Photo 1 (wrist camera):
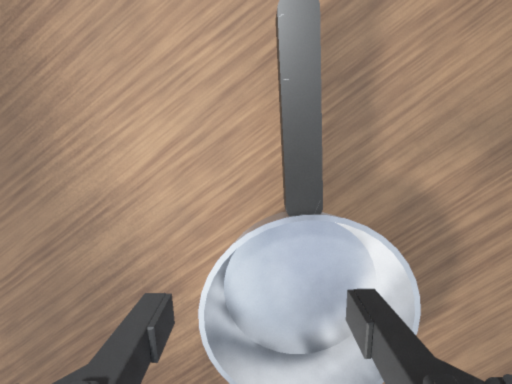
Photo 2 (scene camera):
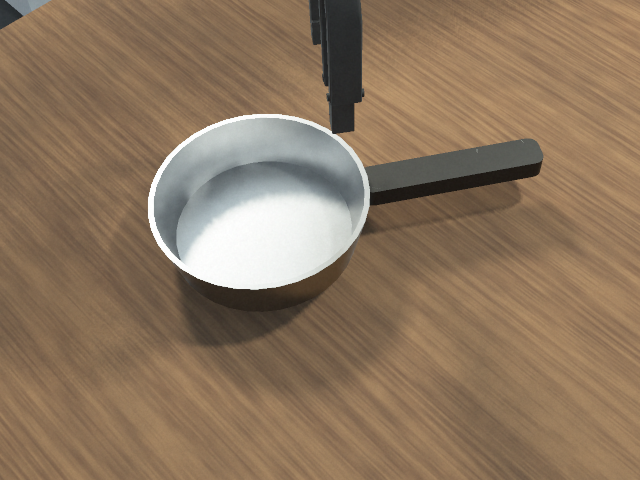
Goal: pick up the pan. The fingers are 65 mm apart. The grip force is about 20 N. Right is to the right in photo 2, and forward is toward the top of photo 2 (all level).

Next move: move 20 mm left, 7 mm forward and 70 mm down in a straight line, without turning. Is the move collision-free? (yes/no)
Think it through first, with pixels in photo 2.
Path of the gripper's tip: [331, 80] to [305, 148]
Height above the table: 101 mm to 30 mm
Nothing is in the way.
Answer: yes
